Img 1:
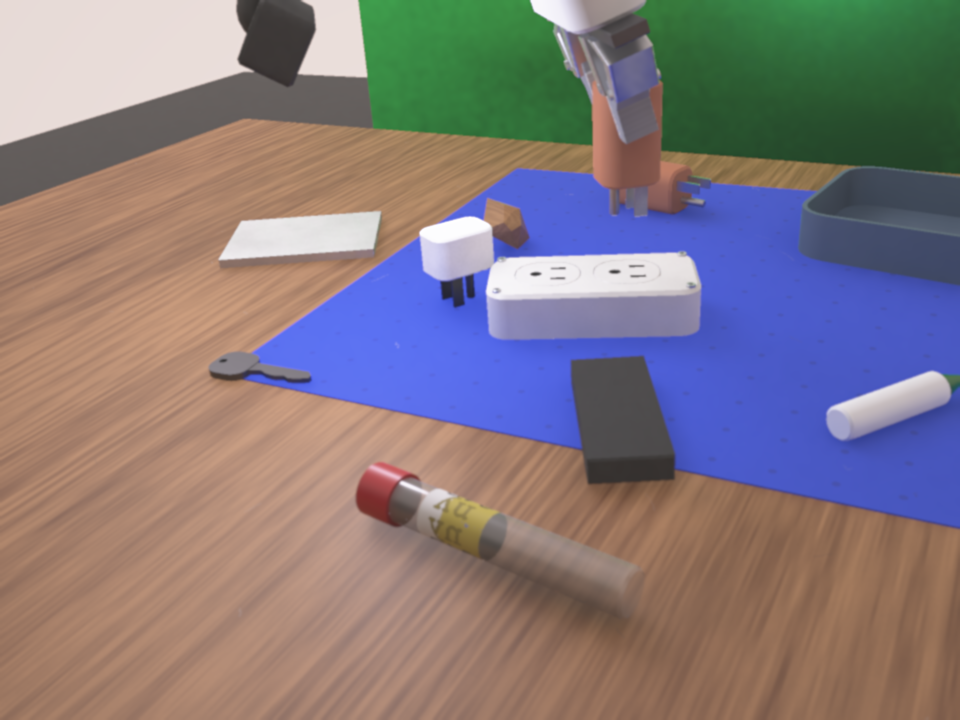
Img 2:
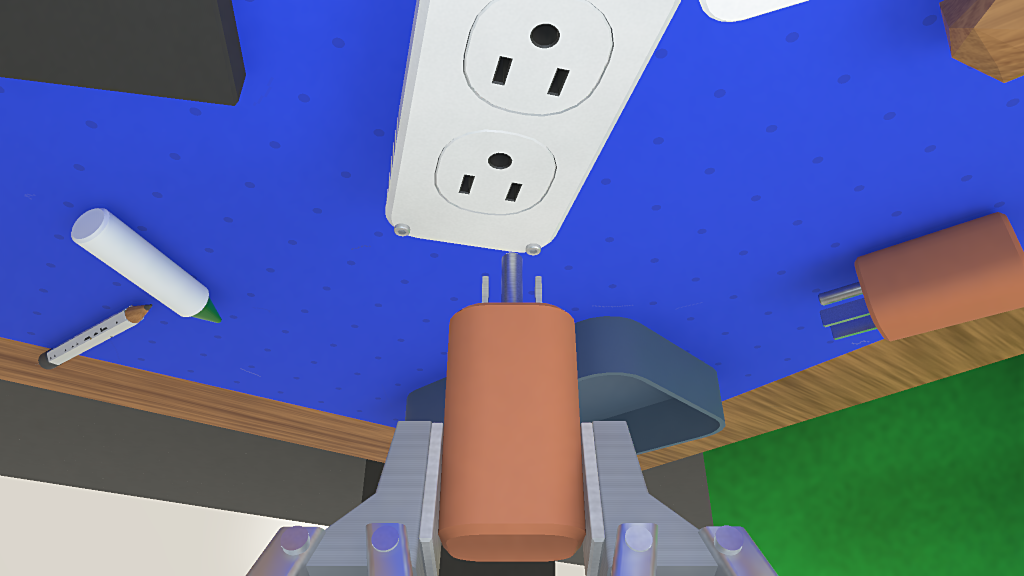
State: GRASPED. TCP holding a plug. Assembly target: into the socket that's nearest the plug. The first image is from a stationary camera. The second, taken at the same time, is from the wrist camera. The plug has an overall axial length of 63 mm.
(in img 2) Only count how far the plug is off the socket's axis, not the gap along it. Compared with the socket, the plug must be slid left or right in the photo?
Left
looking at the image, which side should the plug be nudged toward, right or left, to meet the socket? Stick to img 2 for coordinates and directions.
left
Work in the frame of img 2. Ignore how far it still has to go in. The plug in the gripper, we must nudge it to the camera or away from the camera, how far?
To the camera, 0.8 mm.
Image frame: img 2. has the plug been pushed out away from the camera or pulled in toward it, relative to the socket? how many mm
pushed out away from the camera, 0.8 mm
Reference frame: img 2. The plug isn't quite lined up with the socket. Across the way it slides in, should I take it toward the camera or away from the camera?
toward
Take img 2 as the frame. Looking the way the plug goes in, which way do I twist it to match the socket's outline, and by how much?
Clockwise, 14°
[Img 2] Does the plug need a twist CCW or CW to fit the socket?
It needs a 14° twist CW.
